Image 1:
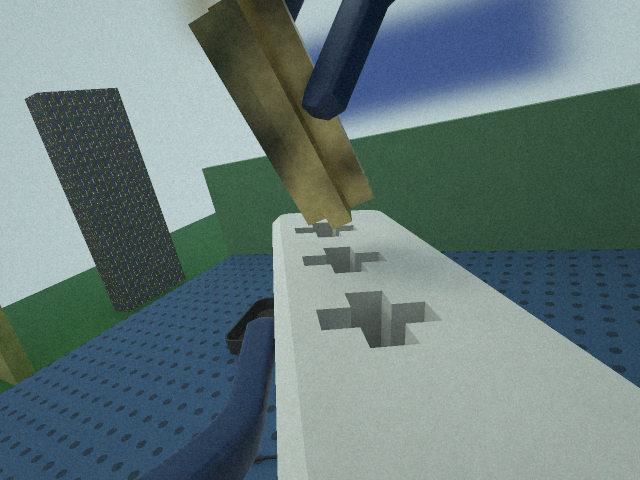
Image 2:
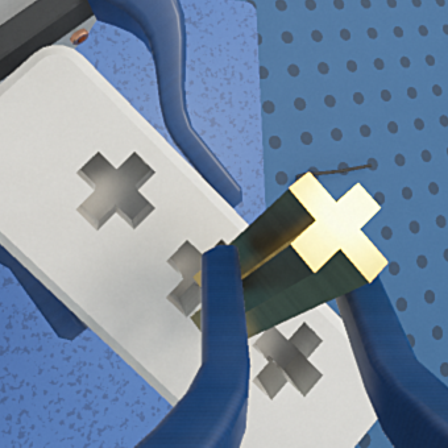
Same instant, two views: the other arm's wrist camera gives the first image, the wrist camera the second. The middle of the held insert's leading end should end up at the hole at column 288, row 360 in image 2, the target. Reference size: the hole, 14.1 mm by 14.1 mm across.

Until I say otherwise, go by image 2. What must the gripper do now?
Swing the held insert's rear end 9° left and 29° down in the image, pivoting on its tip. Turn it 11° counterclockwise, as seen from its rear end. Move the held insert 13.7 mm right and 13.9 mm down in the image. Then slide it straight in.
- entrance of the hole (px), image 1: (325, 229)
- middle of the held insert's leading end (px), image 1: (340, 207)
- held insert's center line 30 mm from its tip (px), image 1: (248, 35)
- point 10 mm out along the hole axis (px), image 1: (324, 185)
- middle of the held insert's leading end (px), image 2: (224, 302)
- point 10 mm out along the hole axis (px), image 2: (309, 386)
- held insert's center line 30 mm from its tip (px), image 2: (316, 239)
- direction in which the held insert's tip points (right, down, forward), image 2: [-0.32, 0.51, 0.80]
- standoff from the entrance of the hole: 8.7 mm
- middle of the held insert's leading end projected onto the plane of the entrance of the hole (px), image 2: (213, 287)
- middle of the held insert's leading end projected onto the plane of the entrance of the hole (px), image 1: (340, 254)
